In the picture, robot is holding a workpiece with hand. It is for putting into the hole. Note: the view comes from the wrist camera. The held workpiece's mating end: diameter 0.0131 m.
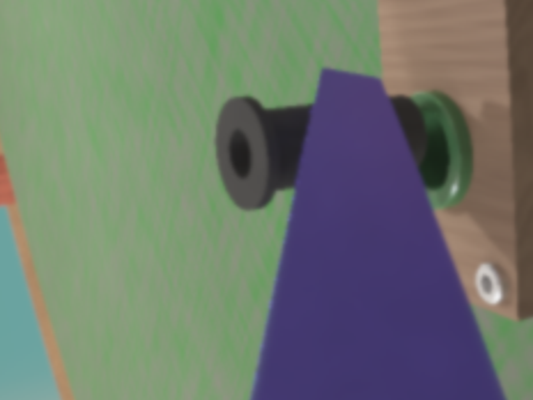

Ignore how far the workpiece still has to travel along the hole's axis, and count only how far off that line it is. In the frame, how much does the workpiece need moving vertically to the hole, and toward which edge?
4 mm, toward the bottom edge
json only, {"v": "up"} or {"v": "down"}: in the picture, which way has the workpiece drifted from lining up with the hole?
{"v": "up"}
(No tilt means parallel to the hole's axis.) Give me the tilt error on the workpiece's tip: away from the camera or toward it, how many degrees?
Away from the camera, 5°
